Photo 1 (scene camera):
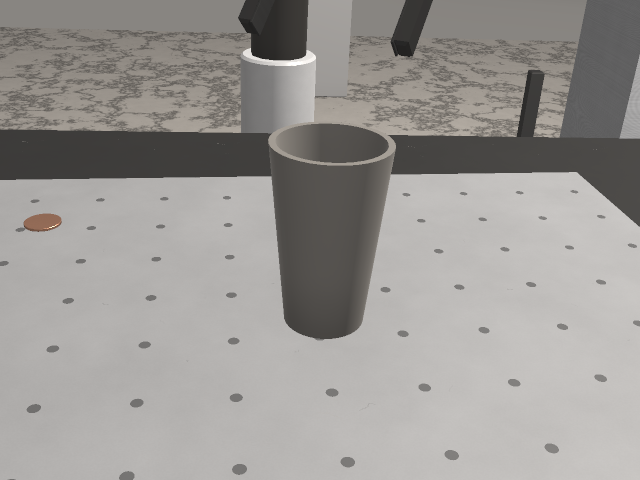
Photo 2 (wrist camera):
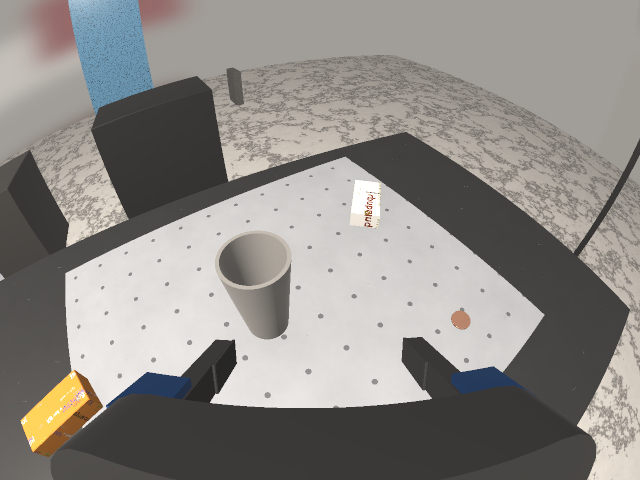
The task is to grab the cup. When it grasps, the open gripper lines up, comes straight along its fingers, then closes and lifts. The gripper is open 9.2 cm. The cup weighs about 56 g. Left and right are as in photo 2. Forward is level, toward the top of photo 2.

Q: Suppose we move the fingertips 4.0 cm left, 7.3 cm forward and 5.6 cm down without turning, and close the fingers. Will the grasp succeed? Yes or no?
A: No

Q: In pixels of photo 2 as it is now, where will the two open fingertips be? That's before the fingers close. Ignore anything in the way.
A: (217, 297) and (325, 298)

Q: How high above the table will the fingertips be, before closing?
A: 7.4 cm

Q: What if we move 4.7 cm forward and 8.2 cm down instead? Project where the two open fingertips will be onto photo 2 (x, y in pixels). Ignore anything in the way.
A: (264, 341) and (372, 339)

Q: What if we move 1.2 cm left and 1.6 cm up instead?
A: (207, 337) and (386, 337)

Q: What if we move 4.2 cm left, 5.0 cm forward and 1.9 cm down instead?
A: (196, 293) and (324, 295)

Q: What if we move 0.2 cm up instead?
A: (235, 350) and (403, 347)

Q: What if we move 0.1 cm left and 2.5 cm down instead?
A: (243, 367) and (391, 365)

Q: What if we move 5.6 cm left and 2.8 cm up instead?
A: (127, 318) and (298, 328)

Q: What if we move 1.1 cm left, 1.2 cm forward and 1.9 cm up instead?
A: (211, 314) and (386, 314)

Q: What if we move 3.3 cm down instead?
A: (247, 371) and (390, 369)
